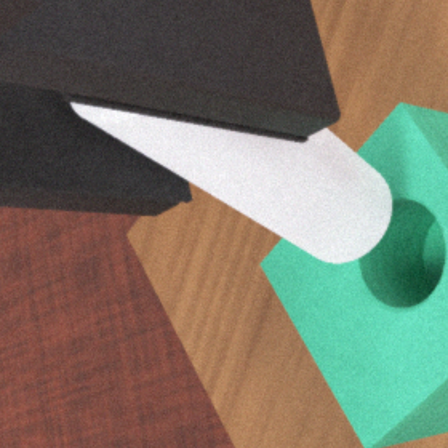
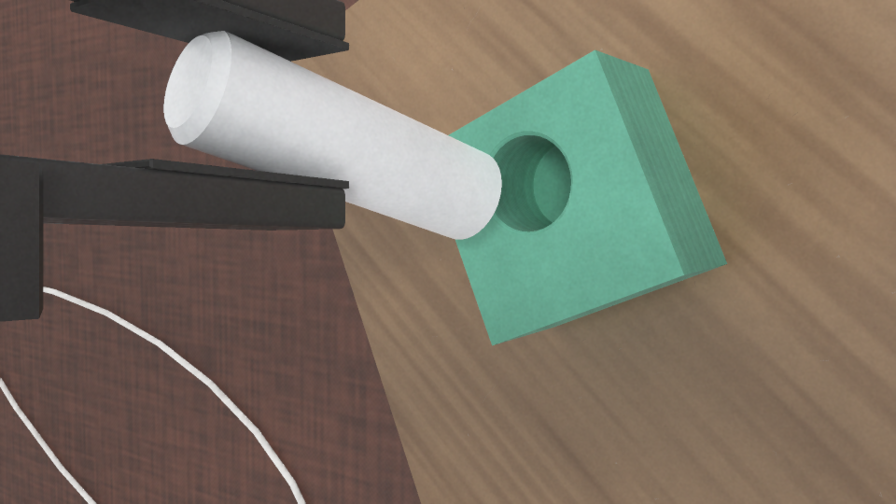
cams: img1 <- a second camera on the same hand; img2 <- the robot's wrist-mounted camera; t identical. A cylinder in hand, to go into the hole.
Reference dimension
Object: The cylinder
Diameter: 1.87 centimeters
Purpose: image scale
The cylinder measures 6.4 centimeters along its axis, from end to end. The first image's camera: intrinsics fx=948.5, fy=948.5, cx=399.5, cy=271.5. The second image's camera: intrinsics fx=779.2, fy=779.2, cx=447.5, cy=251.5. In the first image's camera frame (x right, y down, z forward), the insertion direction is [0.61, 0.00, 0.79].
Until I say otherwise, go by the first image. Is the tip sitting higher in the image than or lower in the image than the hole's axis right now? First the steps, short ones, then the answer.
Tip at (349, 216), hole at (397, 253)
Gap along the axis ≈ 7.9 mm
Pushed straight in, it lands at (376, 218)
Its miss has a component of 34.0 px toward the top of the picture
Scale that way ≈ 5.41 px/mm
Offset = 34.0 / 5.41 = 6.3 mm
So: Higher

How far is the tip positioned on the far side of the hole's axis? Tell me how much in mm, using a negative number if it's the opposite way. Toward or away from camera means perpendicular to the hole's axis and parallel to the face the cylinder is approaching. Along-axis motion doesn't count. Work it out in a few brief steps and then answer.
The first image: tip at (349, 216), hole at (397, 253)
The second image: tip at (473, 198), hole at (525, 183)
Let g be the gap along the axis, d the offset away from the first image's camera, and s the offset downward in the first image
s ≈ -6.3 mm
In the first image it looks 9.0 mm out along the axis: 0.61 g + 0.79 d + 0.02 s = 9.0
In the second image it looks 3.3 mm across the axis (down is positive): 0.95 d + 0.3 s = 3.3
Solving: g = 7.9 mm, d = 5.5 mm
So: 5.5

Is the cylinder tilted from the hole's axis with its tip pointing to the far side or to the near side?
Far side

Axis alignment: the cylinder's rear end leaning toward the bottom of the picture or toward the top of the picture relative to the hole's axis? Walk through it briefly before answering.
Tip at (349, 216)
30 mm back along its center line: (260, 152)
If it were straight, that would be at (223, 207)
The difference has a component of 55.9 px toward the top of the picture
At about 6.53 px/mm, that's 55.9 / 6.53 = 8.6 mm
Its rear end leans asin(8.6 / 30) = 17° that way, so its tip points toward the bottom of the picture
So: Up
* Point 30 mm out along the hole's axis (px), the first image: (282, 250)
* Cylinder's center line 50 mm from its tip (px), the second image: (265, 113)
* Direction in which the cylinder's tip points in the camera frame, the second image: [0.71, 0.23, 0.67]
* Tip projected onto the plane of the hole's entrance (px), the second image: (493, 197)
